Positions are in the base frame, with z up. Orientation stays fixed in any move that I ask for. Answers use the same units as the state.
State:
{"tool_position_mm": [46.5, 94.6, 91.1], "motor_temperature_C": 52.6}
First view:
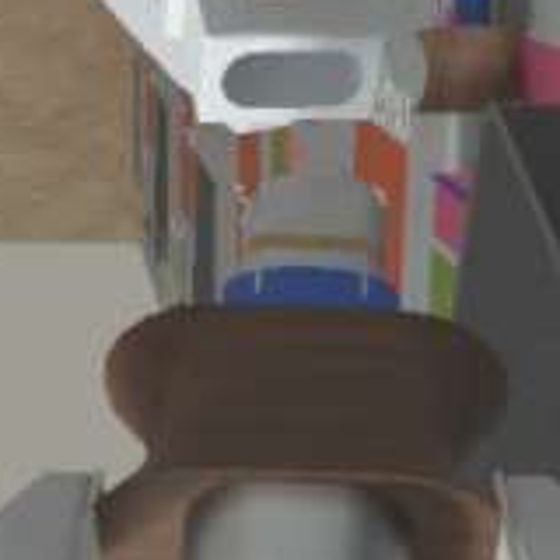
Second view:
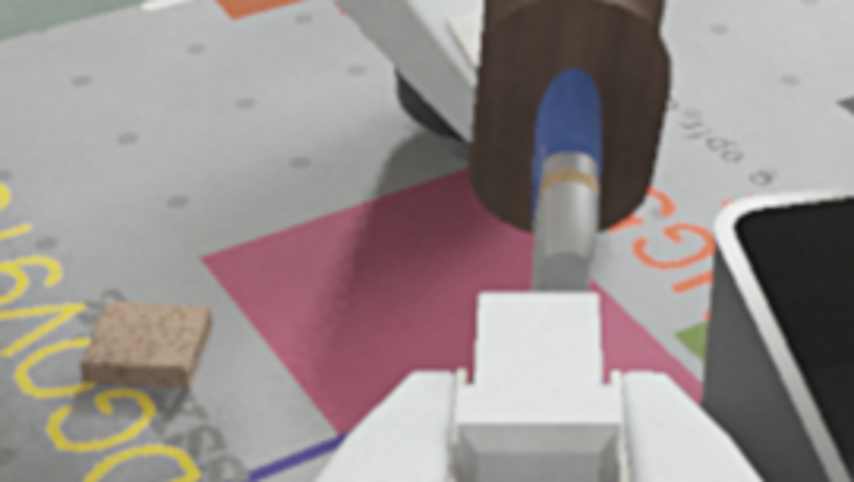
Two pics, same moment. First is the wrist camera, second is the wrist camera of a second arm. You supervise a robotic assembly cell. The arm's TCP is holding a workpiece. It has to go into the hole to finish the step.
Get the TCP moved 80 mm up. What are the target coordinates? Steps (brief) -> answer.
Now at [46.5, 94.6, 91.1]
Move by [0.0, 0.0, 80.0]
x: 46.5 + 0.0 = 46.5
y: 94.6 + 0.0 = 94.6
z: 91.1 + 80.0 = 171.1
Answer: [46.5, 94.6, 171.1]

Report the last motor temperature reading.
52.6 C
